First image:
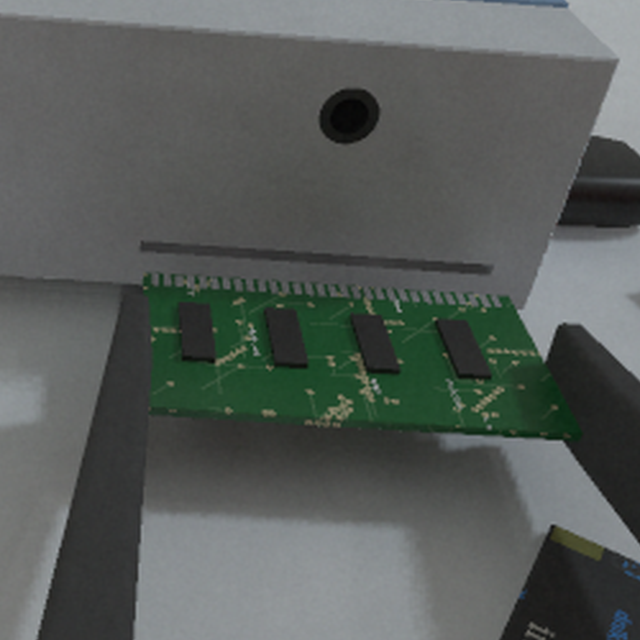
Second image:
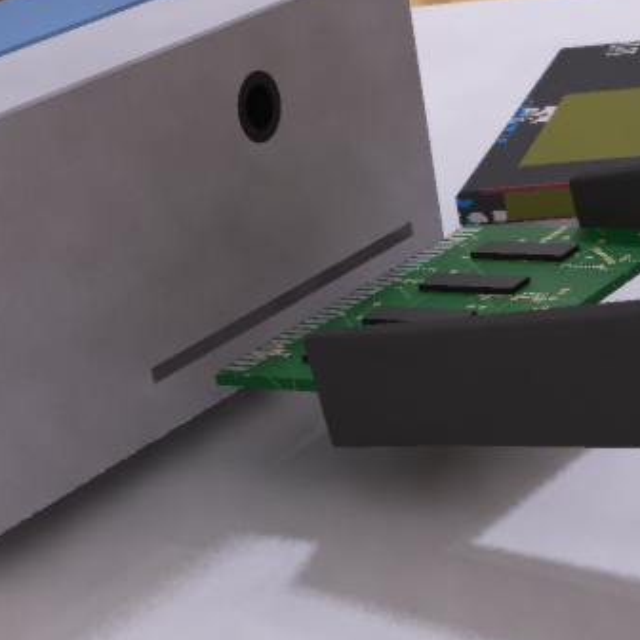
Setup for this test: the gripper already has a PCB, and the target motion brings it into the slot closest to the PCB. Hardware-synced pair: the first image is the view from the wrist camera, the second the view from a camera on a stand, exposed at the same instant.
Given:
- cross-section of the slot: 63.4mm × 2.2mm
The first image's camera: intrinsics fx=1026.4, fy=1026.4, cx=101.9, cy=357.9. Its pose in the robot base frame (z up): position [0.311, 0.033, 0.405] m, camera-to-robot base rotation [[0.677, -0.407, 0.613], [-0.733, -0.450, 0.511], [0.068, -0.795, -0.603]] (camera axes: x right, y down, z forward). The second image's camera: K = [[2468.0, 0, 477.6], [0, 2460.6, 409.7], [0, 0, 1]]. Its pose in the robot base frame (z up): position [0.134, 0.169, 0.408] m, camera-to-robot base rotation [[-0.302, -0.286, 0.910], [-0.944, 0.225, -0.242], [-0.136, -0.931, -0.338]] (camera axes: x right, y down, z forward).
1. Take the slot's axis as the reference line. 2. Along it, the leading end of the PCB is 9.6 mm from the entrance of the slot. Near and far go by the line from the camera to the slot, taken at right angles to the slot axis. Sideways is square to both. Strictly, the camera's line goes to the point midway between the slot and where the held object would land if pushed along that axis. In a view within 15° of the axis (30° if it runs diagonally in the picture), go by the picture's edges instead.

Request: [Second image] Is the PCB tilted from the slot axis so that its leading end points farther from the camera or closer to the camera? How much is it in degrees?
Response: 0°
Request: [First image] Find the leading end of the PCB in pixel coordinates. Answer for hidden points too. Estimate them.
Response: (326, 287)
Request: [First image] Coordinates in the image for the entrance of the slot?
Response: (317, 258)
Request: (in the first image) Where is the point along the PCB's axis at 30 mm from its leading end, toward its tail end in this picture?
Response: (358, 398)
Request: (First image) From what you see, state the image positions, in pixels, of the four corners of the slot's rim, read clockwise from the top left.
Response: (143, 241), (491, 264), (487, 275), (142, 251)
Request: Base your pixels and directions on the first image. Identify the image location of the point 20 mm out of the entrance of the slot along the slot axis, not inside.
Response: (335, 322)
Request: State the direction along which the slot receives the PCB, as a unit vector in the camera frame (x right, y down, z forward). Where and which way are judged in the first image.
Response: [0.02, -0.60, 0.80]
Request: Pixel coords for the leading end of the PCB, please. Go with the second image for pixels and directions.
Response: (349, 298)
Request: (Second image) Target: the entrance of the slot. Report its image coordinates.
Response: (291, 296)
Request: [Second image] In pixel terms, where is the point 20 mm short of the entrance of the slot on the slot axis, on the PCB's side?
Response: (413, 302)
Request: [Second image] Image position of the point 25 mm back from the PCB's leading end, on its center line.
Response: (508, 306)
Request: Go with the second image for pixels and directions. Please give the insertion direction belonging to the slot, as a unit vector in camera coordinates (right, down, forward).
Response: [-0.85, -0.06, 0.52]
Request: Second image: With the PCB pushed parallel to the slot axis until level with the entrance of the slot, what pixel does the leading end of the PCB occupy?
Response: (292, 295)
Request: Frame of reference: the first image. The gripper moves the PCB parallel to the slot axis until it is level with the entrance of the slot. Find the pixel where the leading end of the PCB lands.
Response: (317, 257)
